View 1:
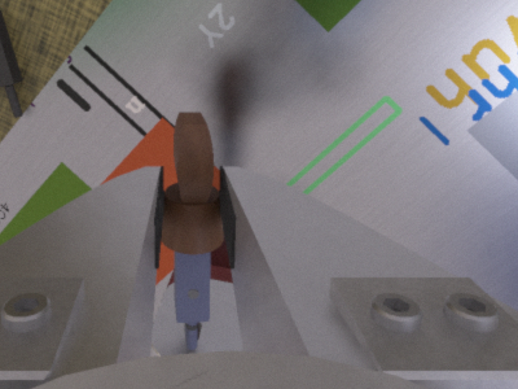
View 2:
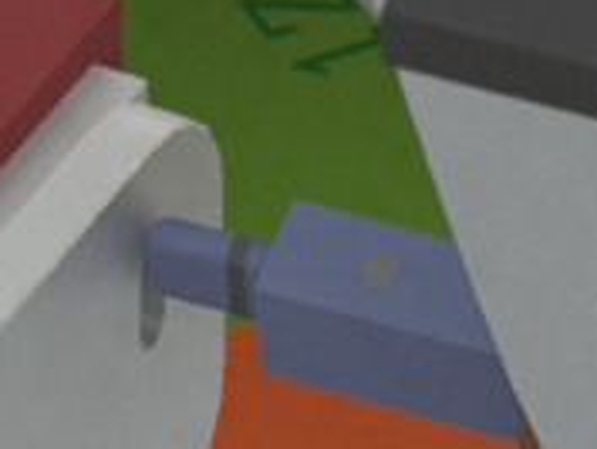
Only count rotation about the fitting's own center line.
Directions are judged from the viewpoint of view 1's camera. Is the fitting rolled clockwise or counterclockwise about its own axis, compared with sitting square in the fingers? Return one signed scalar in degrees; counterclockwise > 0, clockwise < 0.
4.1
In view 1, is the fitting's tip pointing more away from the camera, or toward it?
Away
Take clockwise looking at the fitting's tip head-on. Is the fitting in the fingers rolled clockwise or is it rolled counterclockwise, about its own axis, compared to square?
Clockwise
